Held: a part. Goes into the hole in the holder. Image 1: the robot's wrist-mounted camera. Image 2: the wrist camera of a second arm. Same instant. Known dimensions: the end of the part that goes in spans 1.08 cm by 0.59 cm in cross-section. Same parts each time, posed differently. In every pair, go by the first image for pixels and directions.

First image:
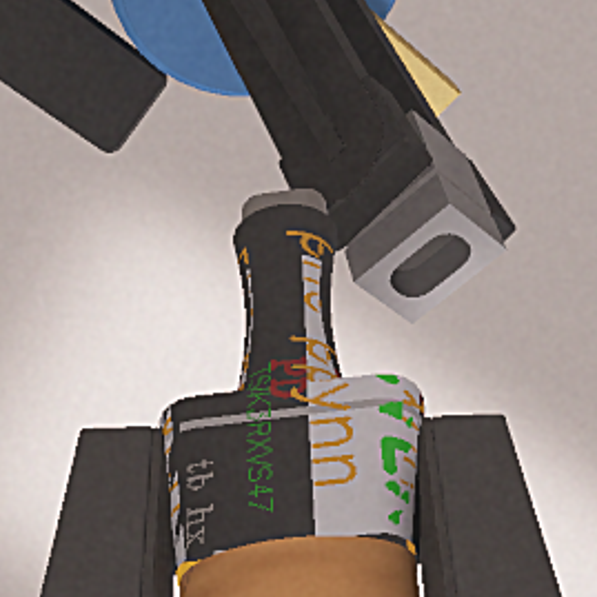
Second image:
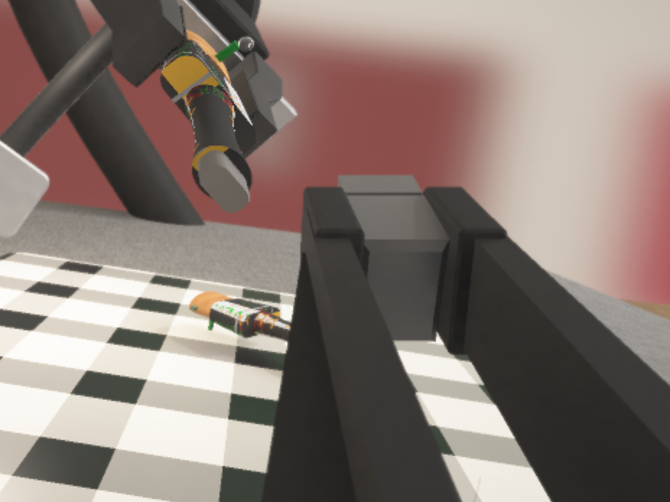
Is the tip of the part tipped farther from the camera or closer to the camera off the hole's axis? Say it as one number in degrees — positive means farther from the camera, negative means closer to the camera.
3.3

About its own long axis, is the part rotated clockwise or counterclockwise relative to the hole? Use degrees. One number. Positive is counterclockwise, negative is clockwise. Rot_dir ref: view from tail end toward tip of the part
-35.9
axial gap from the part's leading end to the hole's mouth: 3.7 mm

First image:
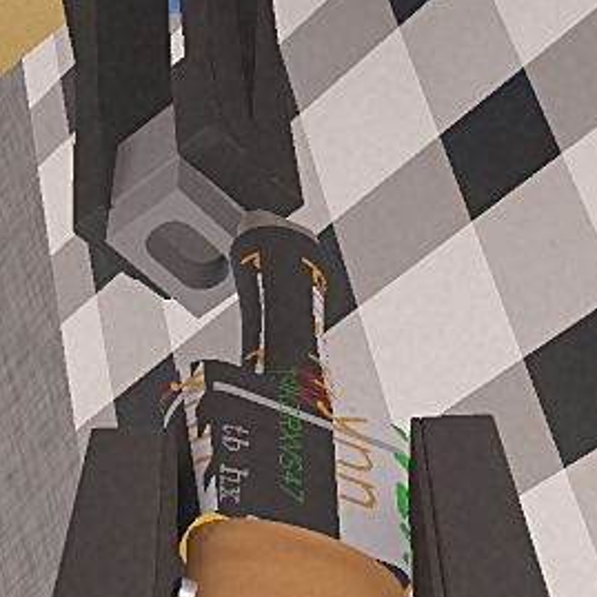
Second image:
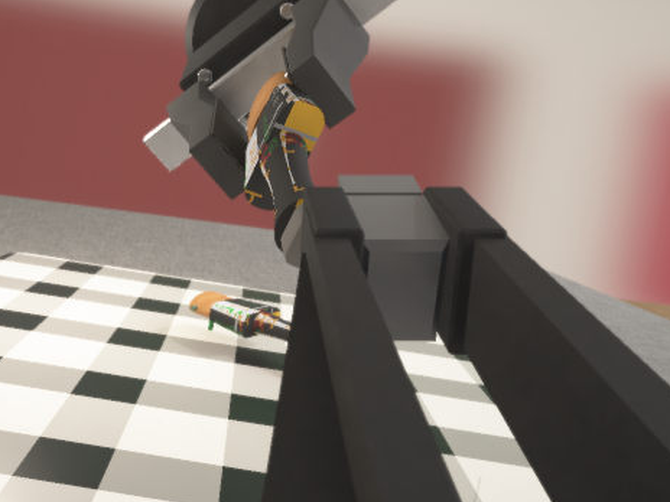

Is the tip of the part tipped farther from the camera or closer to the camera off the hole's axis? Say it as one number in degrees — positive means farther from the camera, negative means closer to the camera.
3.8

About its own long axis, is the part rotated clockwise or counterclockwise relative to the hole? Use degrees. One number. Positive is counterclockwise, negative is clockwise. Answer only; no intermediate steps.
22.4
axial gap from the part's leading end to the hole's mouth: 0.4 mm
